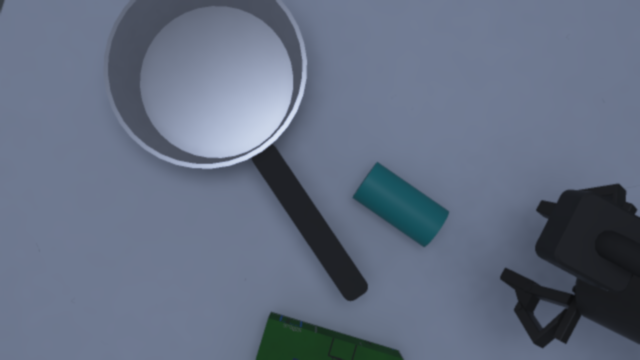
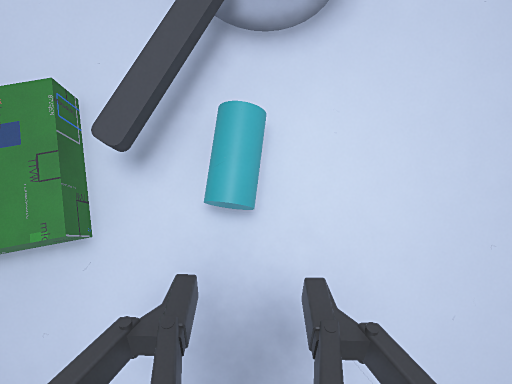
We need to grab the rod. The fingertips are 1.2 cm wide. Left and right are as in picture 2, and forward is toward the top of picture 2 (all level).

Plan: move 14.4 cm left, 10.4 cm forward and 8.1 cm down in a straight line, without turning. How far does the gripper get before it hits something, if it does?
About 14.5 cm
